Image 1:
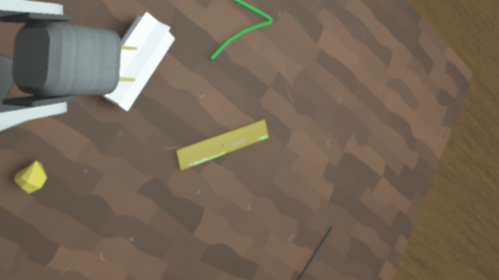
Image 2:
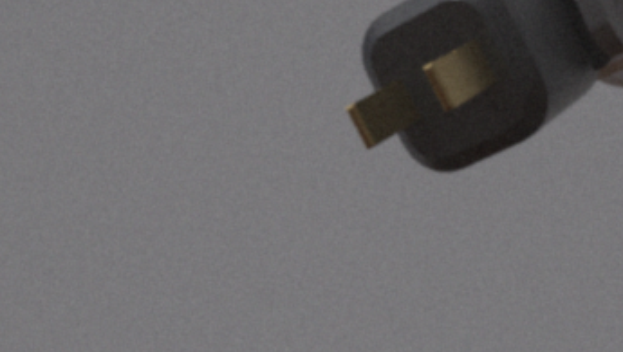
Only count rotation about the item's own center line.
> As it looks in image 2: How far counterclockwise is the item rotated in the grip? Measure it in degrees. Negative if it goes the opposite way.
3.0
